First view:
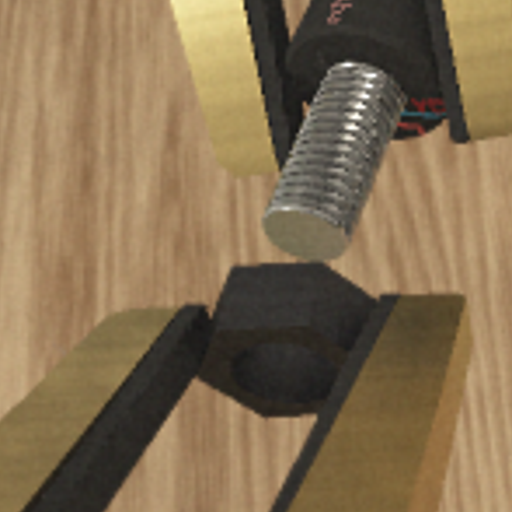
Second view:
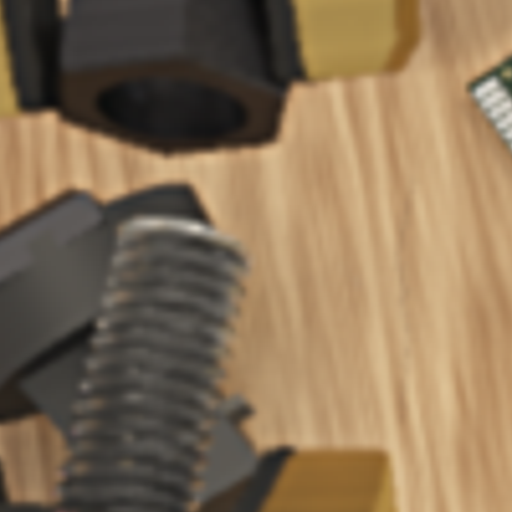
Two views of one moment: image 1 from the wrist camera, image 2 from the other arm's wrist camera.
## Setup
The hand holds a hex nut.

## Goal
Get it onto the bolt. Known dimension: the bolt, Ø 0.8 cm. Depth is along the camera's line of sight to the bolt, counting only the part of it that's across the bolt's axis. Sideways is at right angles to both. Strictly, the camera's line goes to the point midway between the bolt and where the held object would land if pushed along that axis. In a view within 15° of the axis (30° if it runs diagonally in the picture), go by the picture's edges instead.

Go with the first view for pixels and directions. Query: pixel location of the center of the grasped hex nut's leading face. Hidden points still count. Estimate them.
(299, 307)
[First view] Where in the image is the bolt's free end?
(304, 236)
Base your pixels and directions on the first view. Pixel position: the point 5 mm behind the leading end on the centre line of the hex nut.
(289, 355)
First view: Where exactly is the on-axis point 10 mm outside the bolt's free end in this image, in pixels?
(265, 328)
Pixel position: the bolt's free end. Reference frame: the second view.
(186, 241)
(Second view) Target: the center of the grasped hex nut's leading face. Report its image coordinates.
(172, 110)
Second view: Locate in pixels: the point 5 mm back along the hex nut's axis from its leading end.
(178, 35)
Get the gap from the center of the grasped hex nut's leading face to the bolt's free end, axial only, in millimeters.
8.0 mm
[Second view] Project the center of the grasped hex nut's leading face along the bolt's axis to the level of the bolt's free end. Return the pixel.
(142, 235)
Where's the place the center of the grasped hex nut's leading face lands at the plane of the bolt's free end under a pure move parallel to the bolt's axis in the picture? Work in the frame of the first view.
(329, 234)
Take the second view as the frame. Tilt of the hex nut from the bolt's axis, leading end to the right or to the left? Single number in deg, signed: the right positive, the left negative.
8
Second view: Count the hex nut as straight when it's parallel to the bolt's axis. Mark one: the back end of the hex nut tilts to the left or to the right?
left
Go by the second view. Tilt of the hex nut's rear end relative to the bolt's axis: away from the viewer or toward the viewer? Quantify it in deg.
Away, 5 degrees
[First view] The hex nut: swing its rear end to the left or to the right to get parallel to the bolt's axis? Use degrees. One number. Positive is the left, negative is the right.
8
